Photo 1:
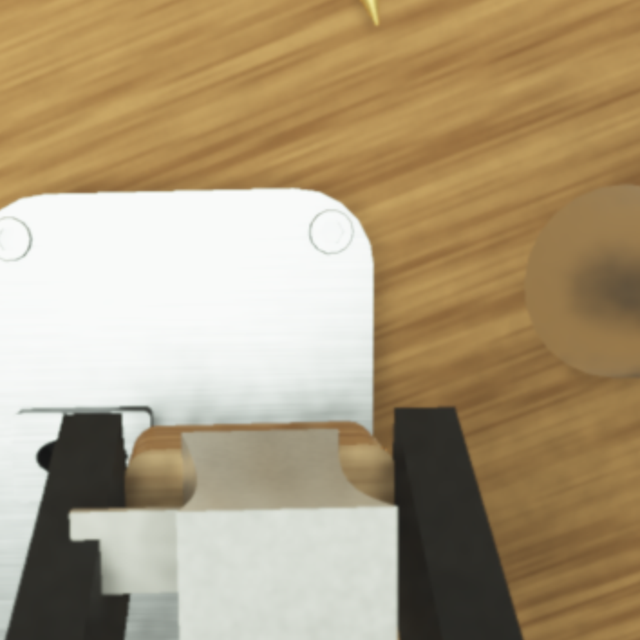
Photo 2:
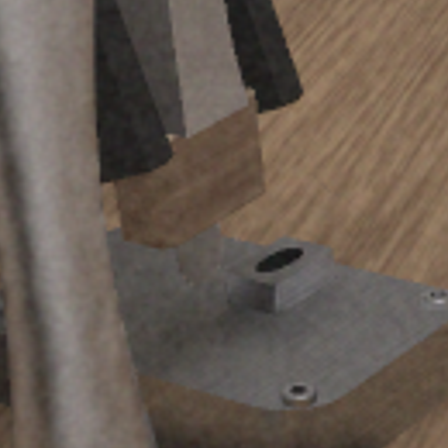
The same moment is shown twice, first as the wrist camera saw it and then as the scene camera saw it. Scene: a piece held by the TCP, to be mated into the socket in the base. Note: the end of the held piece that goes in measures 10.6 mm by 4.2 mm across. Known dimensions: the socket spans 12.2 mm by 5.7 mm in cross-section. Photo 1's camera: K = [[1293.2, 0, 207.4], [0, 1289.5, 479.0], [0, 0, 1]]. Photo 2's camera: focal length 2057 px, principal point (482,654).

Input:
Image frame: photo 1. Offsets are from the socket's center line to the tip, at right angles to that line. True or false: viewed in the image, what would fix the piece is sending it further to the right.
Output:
False

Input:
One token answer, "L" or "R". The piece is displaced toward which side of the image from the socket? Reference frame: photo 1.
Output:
R

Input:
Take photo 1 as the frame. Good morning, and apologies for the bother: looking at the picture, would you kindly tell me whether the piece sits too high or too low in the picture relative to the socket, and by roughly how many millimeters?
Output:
Too high, by 1 mm
